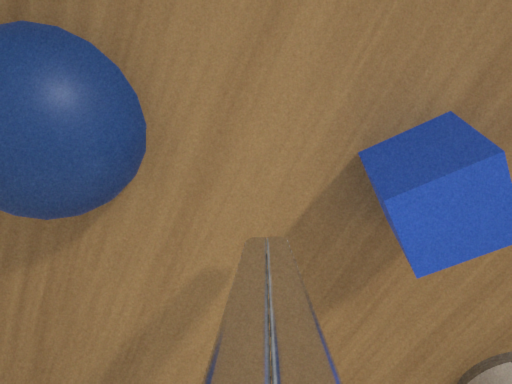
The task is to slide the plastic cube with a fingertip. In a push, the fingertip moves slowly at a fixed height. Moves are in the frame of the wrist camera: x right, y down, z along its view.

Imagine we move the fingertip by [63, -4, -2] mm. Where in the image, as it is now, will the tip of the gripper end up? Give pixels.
[451, 230]

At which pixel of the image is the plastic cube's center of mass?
[434, 192]

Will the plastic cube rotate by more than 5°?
Yes.

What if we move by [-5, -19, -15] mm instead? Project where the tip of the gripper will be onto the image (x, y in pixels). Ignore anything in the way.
[252, 184]

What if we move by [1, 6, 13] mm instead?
[267, 252]

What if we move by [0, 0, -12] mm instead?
[267, 244]

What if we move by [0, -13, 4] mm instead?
[266, 202]
